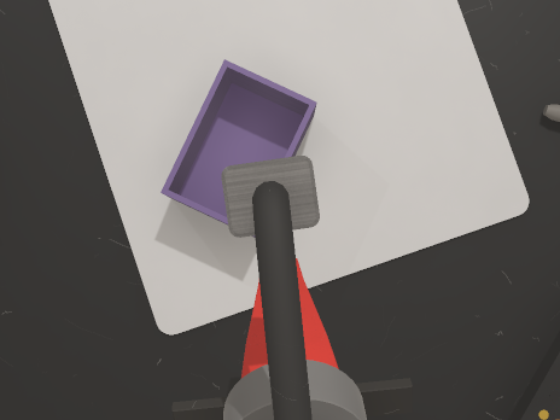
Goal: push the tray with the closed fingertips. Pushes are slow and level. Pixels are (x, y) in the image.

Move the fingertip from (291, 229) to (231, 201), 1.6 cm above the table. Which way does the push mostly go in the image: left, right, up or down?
left

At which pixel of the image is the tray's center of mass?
(241, 153)

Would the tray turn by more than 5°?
Yes.
